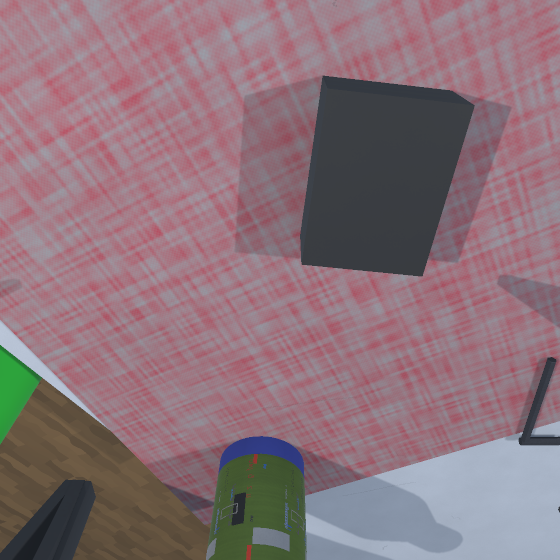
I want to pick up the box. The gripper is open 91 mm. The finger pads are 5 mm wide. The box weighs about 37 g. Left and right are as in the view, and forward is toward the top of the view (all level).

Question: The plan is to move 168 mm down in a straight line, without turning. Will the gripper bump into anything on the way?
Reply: Yes.
